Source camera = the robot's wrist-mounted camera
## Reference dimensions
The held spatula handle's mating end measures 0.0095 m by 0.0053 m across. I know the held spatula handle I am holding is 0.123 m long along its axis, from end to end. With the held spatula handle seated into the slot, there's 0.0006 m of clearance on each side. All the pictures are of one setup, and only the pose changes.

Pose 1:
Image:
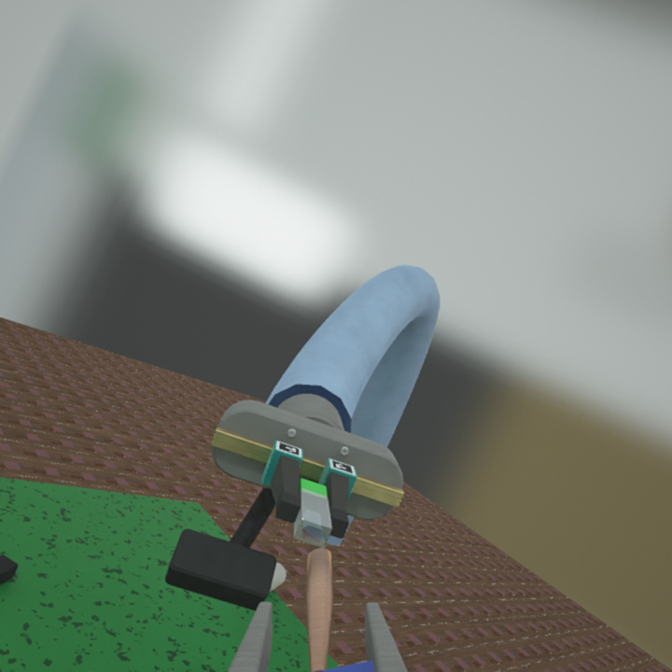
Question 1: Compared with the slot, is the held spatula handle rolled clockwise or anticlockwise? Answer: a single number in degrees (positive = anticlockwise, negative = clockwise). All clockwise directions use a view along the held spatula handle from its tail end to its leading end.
31

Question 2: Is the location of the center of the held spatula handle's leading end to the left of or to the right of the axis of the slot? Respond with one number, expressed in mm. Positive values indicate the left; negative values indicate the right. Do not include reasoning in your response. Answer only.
-2.2

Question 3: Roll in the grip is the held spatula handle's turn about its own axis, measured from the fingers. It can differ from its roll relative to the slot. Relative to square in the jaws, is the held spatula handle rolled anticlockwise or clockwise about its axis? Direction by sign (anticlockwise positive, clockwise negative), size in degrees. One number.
12
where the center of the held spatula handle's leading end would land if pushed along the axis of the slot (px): (317, 525)
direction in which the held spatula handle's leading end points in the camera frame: [-0.02, -0.02, 1.00]

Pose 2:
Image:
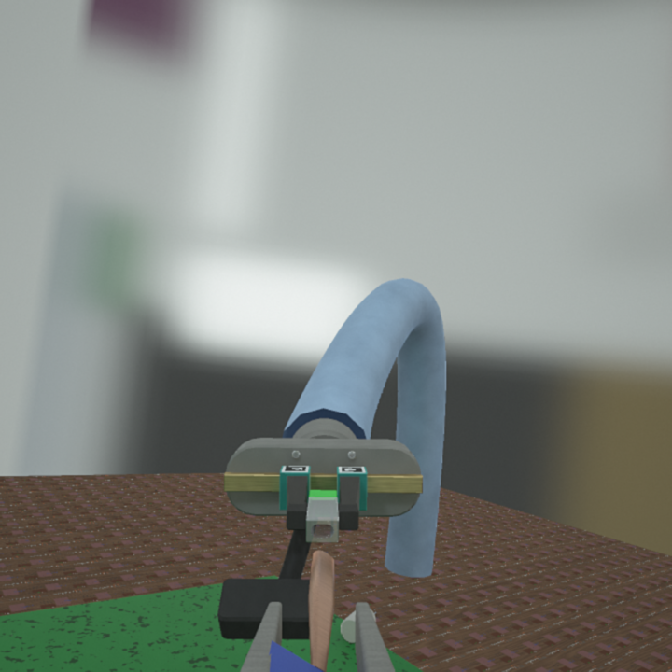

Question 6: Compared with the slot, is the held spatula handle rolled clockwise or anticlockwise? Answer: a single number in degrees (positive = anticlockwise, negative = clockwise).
-30

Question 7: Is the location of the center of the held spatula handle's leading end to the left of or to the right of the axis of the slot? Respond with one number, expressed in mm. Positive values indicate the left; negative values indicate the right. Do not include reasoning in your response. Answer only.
-0.7

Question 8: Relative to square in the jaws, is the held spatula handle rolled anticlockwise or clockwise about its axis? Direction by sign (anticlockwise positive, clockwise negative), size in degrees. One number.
-30
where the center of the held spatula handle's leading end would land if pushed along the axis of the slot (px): (323, 534)
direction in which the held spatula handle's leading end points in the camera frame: [0.00, 0.01, 1.00]

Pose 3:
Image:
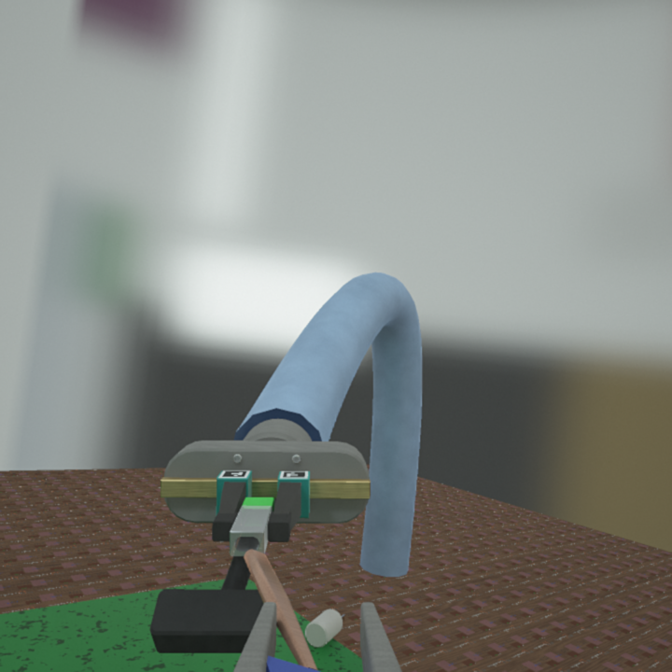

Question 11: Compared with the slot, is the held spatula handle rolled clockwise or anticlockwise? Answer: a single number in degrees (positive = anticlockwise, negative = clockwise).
-25

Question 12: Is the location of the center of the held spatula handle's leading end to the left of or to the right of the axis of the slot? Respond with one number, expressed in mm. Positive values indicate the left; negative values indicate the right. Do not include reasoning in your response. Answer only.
-4.0

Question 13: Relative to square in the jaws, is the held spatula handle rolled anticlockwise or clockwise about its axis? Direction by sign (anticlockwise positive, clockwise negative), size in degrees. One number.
-25
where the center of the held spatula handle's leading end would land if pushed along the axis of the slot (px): (257, 543)
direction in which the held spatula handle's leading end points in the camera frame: [-0.32, -0.02, 0.95]

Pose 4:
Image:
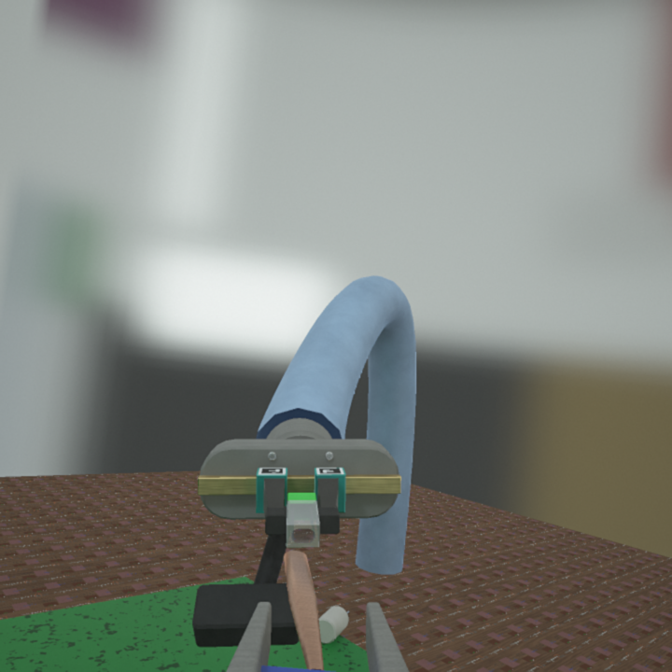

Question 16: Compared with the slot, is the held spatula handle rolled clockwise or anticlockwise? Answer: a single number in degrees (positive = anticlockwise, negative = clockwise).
-9

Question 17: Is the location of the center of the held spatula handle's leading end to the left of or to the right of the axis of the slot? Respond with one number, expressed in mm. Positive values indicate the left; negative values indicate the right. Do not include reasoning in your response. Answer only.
3.9

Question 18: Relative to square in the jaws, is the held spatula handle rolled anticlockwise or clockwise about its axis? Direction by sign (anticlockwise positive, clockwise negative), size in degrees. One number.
-9
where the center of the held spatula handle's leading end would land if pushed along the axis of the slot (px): (294, 537)
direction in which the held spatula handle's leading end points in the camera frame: [-0.14, -0.01, 0.99]

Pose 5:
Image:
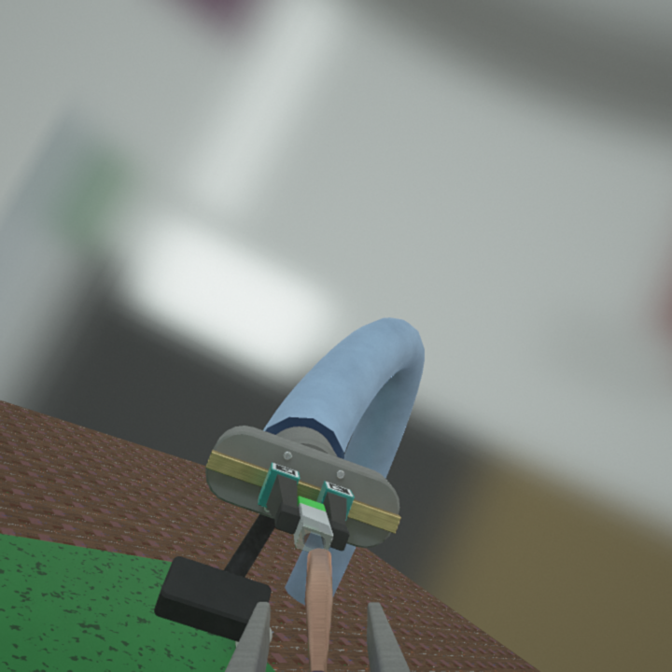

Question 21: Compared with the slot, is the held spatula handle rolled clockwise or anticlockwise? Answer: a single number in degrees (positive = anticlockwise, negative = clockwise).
20

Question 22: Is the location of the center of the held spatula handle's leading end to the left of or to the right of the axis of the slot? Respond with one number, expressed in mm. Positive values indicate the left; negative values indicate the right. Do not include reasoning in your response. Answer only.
-1.2

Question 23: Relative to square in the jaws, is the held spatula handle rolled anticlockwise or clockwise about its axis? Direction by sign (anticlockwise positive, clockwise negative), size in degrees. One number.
0
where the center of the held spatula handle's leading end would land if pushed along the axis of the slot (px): (315, 535)
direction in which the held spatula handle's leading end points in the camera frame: [-0.02, -0.02, 1.00]
